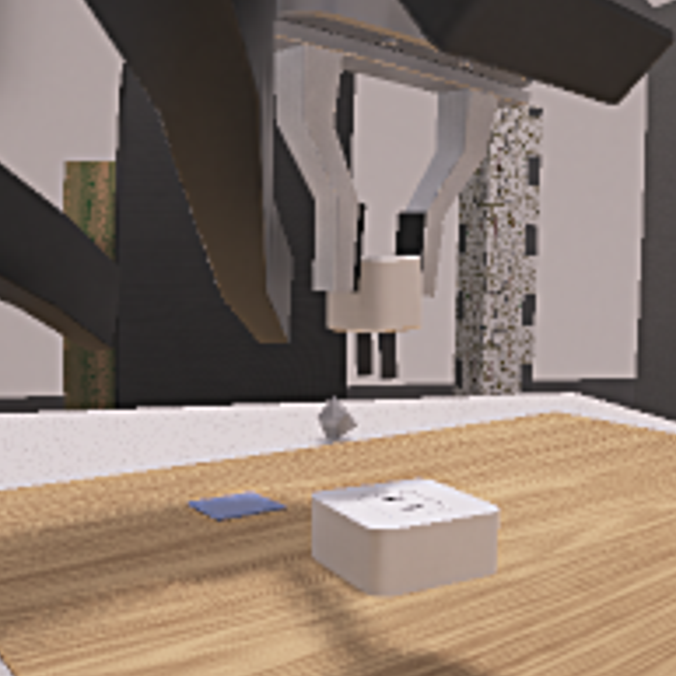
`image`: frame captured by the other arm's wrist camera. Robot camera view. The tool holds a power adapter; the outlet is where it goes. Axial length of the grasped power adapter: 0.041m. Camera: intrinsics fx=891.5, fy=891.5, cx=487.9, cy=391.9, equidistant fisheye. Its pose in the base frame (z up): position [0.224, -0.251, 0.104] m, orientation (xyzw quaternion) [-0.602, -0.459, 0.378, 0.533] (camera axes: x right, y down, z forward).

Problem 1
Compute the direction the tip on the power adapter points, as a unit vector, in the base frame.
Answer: [-0.01, 0.06, -1.00]
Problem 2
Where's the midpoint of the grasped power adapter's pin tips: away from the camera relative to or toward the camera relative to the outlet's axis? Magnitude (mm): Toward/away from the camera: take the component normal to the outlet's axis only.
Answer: Unclear from this view: somewhere between 7 mm away and 25 mm away. A closer look or another angle would help.
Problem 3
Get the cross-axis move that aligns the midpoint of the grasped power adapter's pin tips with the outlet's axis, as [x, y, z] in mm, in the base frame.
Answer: [14.5, 6.7, 0.0]
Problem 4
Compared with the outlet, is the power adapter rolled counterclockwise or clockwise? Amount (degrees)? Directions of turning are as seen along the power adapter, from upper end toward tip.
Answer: Hard to tell from this view: somewhere between 15° clockwise and 25° counterclockwise. A closer look or another angle would help.
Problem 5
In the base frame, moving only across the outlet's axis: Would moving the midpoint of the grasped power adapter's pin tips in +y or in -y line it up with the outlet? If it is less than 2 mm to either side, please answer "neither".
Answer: +y
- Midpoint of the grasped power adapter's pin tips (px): (376, 377)
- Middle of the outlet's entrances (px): (402, 503)
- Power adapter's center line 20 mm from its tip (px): (374, 319)
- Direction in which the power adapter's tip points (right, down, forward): [0.02, 0.98, 0.17]
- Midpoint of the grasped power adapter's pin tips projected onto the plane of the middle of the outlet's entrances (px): (375, 492)
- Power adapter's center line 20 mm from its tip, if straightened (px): (377, 319)
